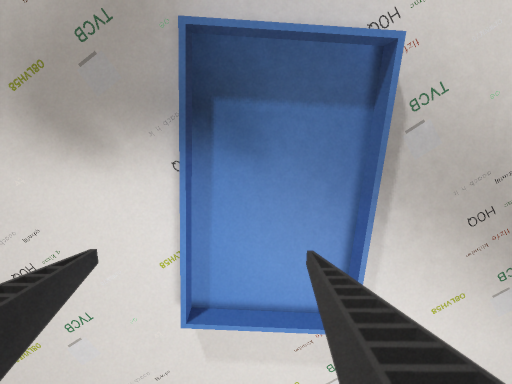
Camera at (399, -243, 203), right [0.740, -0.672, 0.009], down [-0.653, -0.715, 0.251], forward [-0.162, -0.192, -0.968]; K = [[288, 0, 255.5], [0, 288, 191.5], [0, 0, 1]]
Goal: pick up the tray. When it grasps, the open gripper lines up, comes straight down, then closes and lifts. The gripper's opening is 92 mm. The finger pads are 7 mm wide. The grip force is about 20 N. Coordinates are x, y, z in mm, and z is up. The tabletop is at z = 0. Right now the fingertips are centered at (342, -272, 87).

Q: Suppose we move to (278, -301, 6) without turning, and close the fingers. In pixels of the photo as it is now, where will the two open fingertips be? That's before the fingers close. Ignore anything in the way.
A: (128, 283) and (247, 284)

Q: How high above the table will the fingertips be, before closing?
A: 6 mm

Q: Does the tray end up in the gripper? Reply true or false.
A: true

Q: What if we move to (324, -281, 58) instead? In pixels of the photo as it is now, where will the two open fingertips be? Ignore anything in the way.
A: (117, 262) and (282, 263)

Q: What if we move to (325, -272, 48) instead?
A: (113, 243) and (271, 244)

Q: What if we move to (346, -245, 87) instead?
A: (53, 206) and (272, 208)

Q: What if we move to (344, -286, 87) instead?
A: (124, 273) and (329, 275)

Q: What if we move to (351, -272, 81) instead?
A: (116, 238) and (318, 239)

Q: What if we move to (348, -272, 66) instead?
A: (126, 230) and (306, 231)

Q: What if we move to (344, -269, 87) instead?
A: (94, 249) and (304, 250)
